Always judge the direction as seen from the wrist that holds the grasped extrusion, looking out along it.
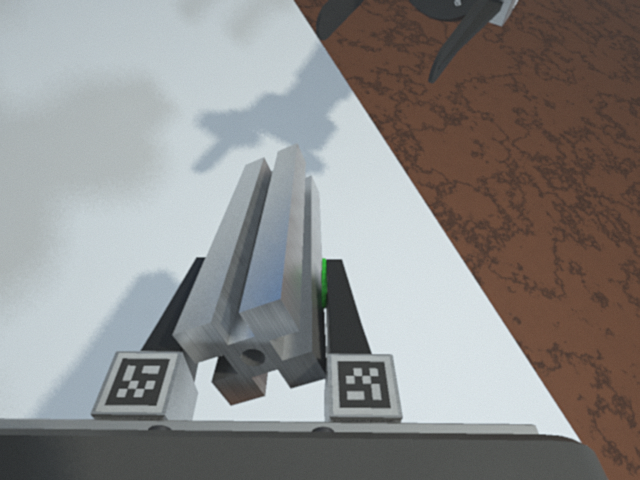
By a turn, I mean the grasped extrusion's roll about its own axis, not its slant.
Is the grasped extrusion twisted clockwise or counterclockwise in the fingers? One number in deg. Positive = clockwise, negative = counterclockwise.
-24
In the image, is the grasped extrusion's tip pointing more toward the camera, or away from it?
away
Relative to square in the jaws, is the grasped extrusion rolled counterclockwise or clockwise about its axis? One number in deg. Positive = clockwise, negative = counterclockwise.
-24
